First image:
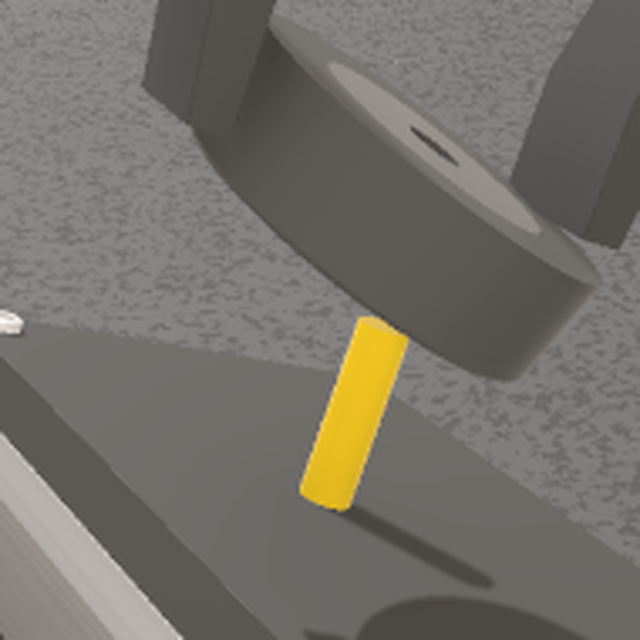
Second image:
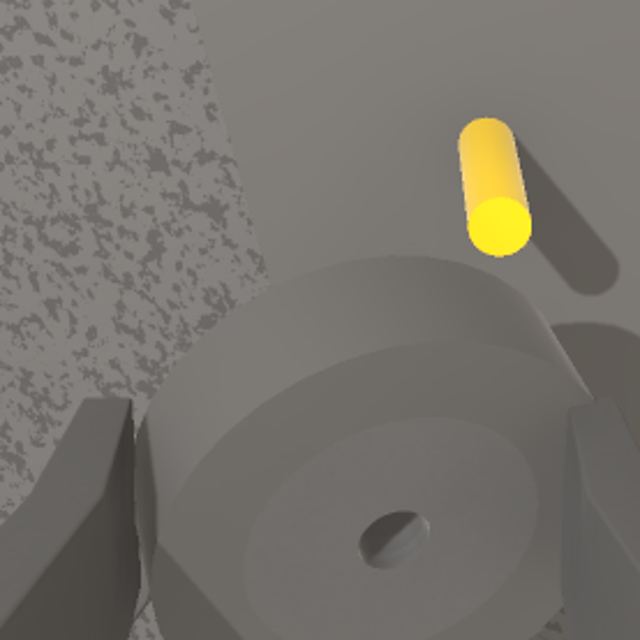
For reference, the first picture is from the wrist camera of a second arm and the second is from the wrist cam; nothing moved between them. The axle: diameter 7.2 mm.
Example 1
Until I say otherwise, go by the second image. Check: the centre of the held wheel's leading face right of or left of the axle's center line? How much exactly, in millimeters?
left, 17.3 mm
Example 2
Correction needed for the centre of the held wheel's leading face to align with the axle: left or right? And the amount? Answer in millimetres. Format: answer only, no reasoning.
right, 17.3 mm
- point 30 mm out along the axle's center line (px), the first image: (461, 109)
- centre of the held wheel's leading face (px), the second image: (354, 440)
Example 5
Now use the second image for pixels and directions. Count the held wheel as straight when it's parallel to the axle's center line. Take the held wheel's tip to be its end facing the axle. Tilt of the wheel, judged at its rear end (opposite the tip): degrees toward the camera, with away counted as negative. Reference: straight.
-11.4°
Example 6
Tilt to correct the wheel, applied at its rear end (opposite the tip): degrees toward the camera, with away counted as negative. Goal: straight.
11.4°
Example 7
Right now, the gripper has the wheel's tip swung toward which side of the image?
Left
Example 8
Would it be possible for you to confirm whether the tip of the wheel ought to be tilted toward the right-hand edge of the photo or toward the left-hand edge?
It ought to be tilted toward the right-hand edge.
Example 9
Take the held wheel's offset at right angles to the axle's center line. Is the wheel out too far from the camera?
Yes
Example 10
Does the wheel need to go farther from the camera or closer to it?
Closer to the camera, by 18.3 mm.
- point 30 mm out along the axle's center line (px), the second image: (522, 363)
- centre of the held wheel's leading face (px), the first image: (355, 245)
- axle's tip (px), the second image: (499, 226)
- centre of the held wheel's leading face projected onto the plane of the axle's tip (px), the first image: (320, 346)
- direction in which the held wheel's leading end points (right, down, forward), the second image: [-0.29, -0.42, 0.86]
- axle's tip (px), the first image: (385, 326)
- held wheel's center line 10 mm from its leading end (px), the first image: (409, 178)
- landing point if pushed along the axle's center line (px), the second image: (356, 379)
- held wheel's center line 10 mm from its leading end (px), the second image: (380, 506)
